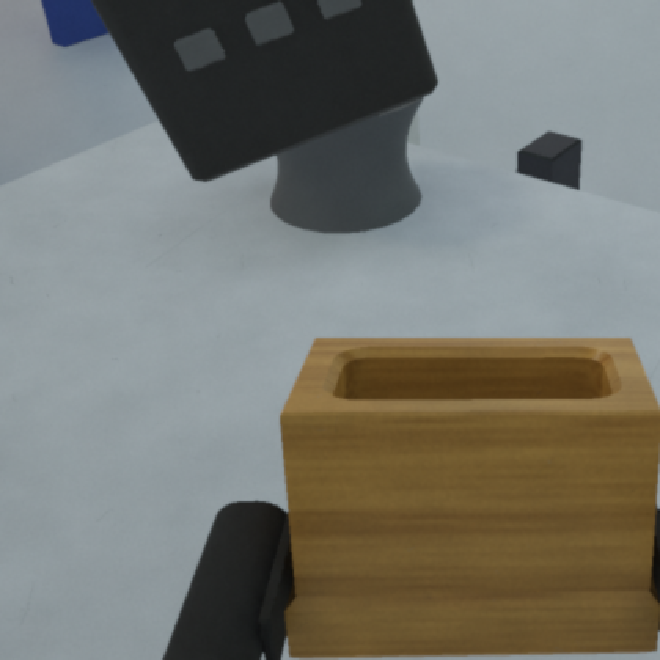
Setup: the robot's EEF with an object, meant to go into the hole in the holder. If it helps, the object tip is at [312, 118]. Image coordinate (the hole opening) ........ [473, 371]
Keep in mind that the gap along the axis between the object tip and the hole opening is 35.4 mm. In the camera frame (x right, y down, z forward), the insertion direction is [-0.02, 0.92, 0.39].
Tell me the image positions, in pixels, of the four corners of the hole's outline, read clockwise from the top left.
[345, 349], [601, 349], [616, 395], [328, 396]
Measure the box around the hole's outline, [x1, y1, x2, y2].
[328, 349, 616, 396]
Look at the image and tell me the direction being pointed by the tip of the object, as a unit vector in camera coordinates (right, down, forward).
[0.22, 0.67, 0.70]
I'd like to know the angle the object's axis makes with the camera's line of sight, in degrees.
64°
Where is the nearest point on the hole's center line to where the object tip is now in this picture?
[472, 127]
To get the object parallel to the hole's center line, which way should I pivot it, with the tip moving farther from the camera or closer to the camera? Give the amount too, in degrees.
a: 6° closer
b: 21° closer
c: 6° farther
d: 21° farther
b
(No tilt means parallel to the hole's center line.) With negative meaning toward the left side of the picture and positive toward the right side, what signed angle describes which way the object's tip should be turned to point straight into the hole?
-17°
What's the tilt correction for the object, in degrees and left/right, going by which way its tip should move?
17° left
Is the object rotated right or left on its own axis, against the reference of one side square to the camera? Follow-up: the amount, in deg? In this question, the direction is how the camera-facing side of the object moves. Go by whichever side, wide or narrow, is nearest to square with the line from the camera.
Left, 1°
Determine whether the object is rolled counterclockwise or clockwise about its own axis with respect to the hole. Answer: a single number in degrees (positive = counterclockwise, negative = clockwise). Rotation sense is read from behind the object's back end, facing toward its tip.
14
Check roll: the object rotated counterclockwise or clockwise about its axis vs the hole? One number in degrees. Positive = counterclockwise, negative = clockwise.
14
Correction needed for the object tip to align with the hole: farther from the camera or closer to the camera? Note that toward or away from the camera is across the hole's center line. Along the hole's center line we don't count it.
Closer
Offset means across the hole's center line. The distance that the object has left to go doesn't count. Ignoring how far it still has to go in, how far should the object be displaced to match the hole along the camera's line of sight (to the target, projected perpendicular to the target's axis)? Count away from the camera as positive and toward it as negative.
-8.9 mm
